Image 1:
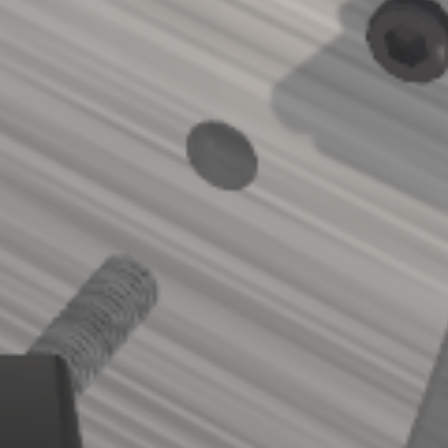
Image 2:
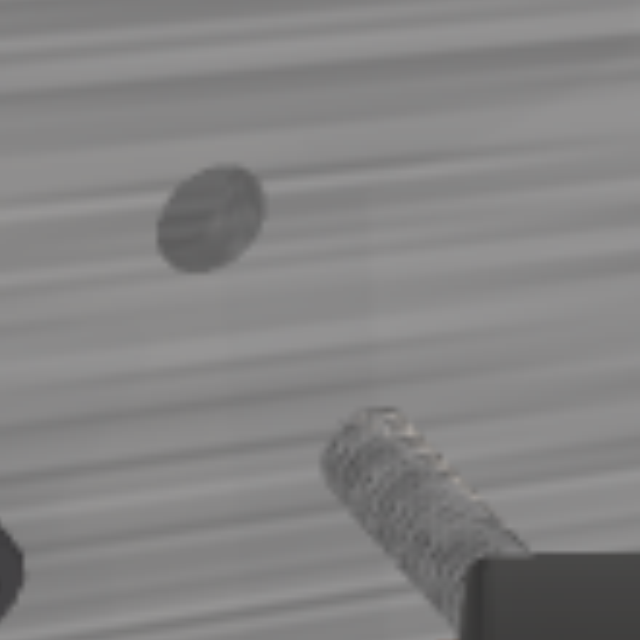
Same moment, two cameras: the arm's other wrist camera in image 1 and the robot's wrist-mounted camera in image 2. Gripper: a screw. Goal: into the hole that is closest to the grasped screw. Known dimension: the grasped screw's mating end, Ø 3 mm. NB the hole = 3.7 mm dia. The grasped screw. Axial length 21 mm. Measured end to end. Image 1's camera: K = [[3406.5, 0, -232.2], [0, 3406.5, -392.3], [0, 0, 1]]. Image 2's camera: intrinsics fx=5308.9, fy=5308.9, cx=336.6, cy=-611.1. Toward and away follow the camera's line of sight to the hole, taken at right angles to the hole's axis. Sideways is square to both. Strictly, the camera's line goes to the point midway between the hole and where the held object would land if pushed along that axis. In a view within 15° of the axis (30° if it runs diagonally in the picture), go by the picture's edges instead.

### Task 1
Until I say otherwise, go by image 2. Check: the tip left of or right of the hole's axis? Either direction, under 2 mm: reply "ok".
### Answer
ok
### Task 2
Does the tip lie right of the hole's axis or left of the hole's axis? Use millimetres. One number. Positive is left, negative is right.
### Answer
+1.2
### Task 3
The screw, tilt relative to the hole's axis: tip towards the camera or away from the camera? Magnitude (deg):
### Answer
Away, 1°
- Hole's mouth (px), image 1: x=221, y=155
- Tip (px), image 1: x=129, y=283
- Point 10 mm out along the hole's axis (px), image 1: x=124, y=264
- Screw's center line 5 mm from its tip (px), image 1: x=77, y=345
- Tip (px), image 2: x=364, y=450
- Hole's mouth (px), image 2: x=211, y=219
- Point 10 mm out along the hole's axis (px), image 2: x=369, y=391
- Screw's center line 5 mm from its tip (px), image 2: x=450, y=543
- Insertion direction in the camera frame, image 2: [-0.47, -0.36, 0.80]
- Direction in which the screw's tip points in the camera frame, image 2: [-0.46, -0.35, 0.81]
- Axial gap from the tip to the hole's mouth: 11.8 mm
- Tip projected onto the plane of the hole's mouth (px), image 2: x=178, y=245
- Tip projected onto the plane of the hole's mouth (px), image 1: x=244, y=153
